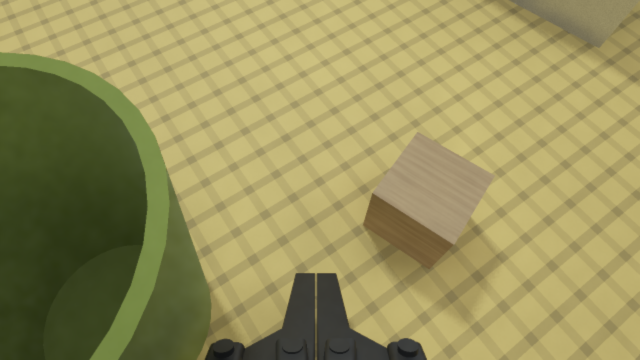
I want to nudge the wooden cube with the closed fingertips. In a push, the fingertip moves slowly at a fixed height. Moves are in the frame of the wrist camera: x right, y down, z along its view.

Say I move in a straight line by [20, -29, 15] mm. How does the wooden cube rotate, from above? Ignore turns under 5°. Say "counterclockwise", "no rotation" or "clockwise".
clockwise

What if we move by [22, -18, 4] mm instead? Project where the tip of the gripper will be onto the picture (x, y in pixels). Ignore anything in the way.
[382, 238]
